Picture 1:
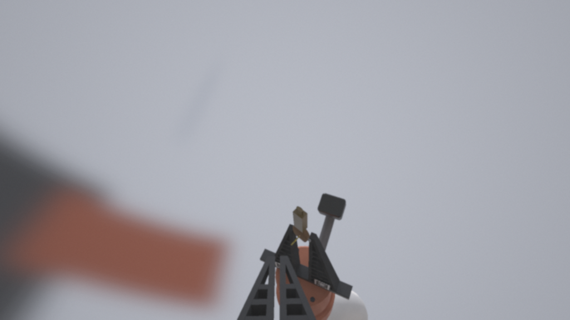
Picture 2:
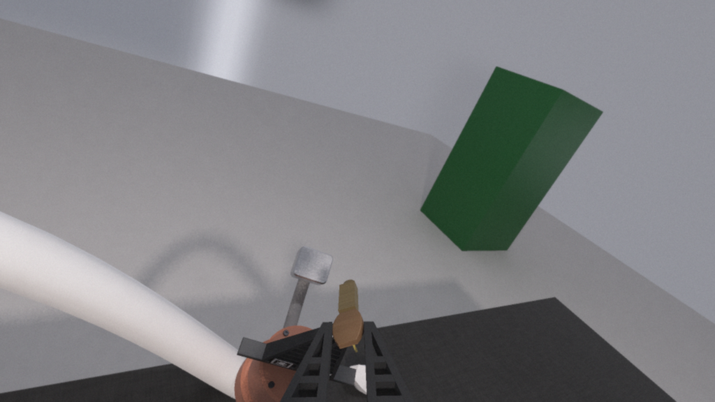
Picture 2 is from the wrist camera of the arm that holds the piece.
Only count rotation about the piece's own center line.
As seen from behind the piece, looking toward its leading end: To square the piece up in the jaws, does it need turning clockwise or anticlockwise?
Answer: Clockwise
